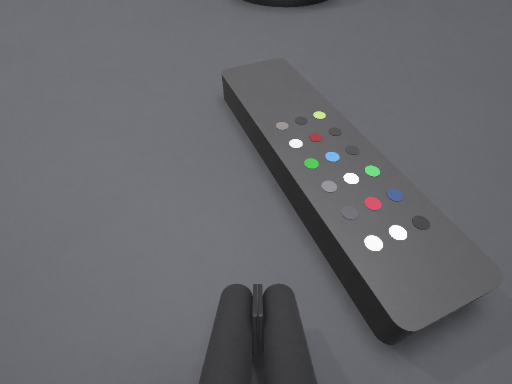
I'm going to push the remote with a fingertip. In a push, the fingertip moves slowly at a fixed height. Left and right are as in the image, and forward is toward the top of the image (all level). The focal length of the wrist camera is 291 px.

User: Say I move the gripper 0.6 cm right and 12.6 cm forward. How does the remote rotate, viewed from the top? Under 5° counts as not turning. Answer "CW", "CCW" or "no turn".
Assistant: CW
